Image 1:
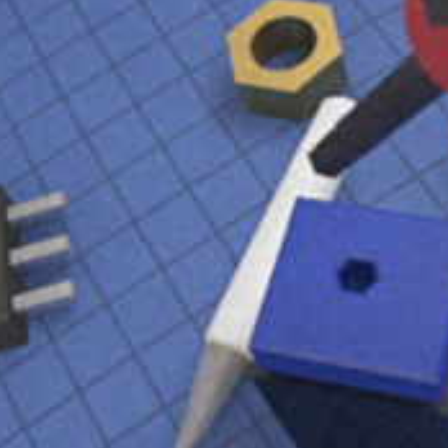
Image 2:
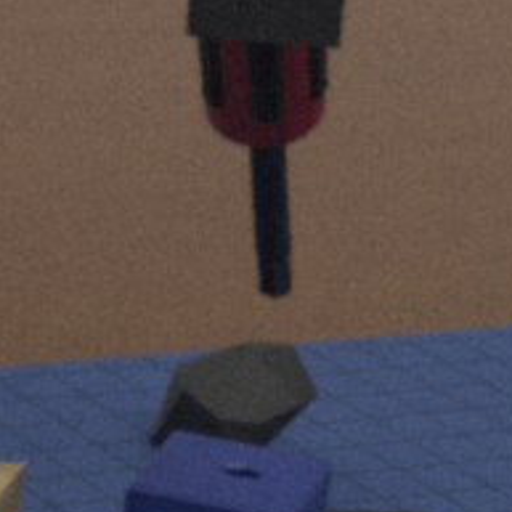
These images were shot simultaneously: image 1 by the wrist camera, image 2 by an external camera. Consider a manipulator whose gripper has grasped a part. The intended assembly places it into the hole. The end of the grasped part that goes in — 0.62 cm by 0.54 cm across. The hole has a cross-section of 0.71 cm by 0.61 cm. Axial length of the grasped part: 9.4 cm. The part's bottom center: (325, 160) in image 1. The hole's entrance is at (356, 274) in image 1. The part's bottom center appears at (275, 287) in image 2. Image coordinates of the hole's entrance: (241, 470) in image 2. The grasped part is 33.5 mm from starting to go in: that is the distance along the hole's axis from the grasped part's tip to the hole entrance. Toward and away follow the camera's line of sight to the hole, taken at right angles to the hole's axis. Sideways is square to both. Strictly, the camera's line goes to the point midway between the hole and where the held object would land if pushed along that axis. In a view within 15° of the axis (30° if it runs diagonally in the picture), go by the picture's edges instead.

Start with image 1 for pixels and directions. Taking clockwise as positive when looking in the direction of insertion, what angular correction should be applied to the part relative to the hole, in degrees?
11°
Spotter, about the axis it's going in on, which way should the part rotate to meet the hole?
Clockwise
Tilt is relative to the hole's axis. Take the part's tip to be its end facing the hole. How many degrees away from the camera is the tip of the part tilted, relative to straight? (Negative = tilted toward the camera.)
21°
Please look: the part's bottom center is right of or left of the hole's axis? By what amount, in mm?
0.9 mm right
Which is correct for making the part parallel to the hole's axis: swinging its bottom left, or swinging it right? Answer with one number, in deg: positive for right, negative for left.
27
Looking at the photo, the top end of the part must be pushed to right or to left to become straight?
left
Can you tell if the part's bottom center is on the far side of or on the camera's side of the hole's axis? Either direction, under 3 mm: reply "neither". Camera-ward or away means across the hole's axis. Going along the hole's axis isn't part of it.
neither
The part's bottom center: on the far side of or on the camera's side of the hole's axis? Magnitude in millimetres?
1.3 mm to the far side
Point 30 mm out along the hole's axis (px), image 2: (264, 305)
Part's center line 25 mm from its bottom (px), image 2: (270, 188)
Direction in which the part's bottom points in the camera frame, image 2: [0.06, 0.71, 0.71]
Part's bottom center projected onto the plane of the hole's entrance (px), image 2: (250, 472)
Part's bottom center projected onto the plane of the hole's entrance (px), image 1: (359, 265)
